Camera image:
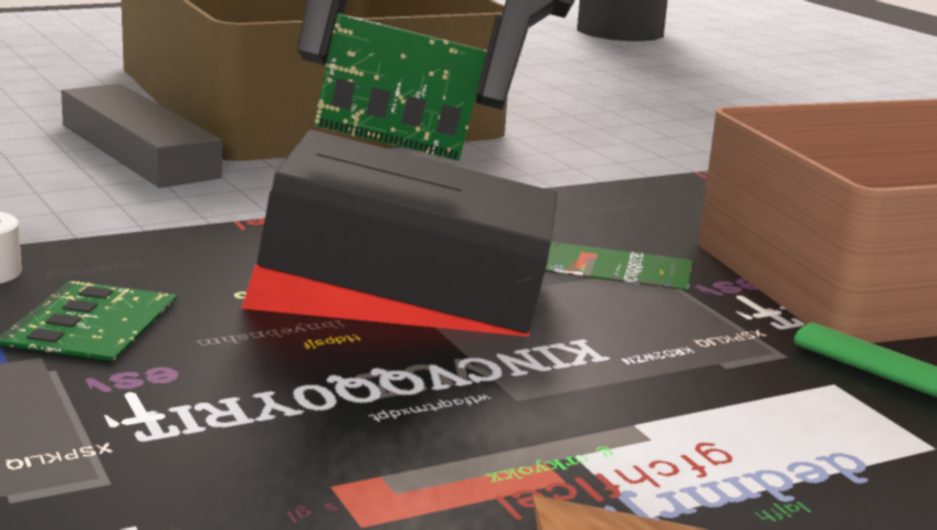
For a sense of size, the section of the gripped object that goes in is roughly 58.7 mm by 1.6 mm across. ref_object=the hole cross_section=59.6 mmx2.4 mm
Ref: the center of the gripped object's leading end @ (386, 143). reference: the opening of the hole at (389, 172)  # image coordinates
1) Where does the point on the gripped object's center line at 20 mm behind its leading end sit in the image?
(398, 95)

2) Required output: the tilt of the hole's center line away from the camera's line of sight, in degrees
71

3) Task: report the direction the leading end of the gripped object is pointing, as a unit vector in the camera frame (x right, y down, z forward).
[-0.24, 0.89, 0.38]

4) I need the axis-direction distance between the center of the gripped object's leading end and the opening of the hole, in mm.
13

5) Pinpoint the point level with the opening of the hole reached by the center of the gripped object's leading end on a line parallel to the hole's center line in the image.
(380, 172)

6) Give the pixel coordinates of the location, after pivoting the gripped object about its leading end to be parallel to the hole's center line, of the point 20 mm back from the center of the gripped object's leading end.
(397, 94)

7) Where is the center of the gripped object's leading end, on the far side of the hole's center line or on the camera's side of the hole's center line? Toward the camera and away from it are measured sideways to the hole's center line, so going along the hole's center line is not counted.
Camera's side

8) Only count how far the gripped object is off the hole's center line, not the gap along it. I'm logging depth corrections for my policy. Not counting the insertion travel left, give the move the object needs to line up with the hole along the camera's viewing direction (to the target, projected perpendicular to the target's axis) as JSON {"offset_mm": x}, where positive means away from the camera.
{"offset_mm": 2}

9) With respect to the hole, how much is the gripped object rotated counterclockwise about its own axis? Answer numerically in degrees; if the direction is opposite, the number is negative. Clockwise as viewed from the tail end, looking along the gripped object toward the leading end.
4

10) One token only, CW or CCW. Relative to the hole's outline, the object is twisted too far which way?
CCW

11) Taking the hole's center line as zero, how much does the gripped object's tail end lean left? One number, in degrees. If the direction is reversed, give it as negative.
-1

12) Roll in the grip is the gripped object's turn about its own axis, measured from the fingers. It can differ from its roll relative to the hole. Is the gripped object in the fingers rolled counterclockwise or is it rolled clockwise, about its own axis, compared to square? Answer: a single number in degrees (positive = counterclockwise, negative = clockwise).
4

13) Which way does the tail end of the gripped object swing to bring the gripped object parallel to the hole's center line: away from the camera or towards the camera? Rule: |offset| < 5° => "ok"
ok
